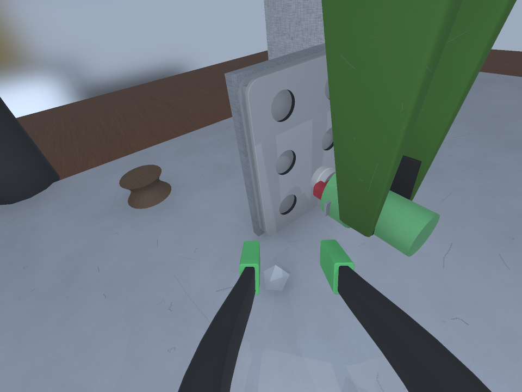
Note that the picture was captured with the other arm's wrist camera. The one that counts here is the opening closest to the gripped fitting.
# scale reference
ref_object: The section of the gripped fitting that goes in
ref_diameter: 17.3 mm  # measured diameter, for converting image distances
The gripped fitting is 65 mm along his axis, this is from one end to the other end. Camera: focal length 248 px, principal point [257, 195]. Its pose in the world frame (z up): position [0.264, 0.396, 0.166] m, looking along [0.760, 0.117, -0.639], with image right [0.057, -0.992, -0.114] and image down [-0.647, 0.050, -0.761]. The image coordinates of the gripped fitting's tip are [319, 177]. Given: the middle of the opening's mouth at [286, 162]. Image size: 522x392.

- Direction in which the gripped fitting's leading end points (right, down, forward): [-0.58, -0.47, 0.66]
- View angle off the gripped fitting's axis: 58°
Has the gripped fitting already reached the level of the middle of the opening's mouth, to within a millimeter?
No
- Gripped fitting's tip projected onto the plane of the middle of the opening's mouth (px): [290, 160]
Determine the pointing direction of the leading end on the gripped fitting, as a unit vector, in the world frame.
[0.78, 0.63, 0.00]
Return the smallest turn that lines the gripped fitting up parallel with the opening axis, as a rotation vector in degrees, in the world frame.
[0, 0, 1]
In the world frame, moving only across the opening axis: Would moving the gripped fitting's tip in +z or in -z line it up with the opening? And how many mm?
0 mm
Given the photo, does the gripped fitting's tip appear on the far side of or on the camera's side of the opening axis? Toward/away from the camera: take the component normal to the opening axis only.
Far side
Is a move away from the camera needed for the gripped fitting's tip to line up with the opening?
No
